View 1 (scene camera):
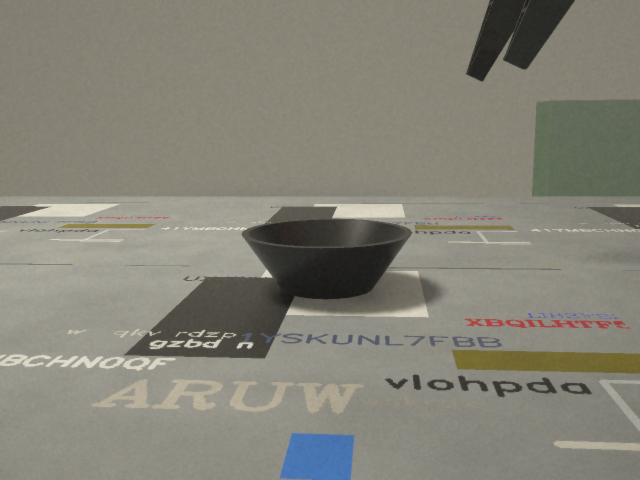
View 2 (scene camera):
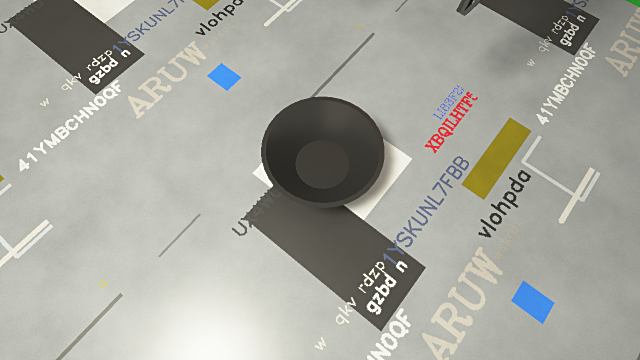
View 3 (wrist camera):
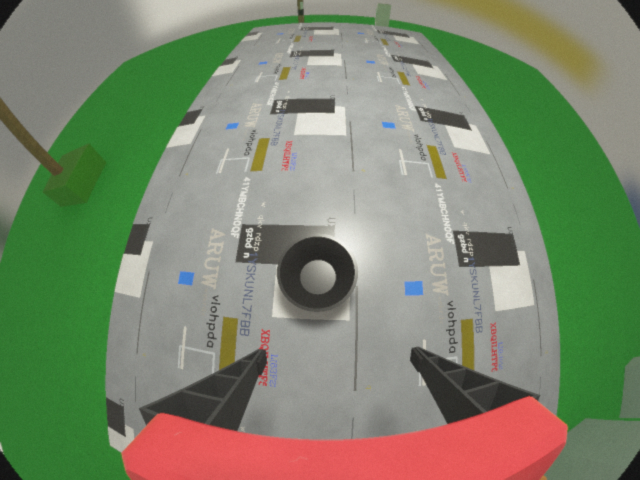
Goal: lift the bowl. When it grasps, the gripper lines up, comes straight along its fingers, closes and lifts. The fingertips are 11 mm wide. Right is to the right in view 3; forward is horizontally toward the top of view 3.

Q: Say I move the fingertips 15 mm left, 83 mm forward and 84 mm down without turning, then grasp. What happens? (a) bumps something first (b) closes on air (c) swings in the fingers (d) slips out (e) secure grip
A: e

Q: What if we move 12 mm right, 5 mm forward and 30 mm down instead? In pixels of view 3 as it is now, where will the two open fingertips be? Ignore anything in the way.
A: (290, 348) and (411, 345)

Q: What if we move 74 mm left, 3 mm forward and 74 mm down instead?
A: (215, 342) and (308, 349)

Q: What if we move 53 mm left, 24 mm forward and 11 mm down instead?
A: (206, 317) and (331, 325)

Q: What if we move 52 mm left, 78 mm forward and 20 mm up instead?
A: (198, 238) and (334, 237)

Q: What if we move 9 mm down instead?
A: (269, 355) and (406, 353)

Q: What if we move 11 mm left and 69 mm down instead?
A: (272, 350) and (374, 351)

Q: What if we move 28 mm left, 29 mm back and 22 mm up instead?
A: (214, 397) and (378, 406)
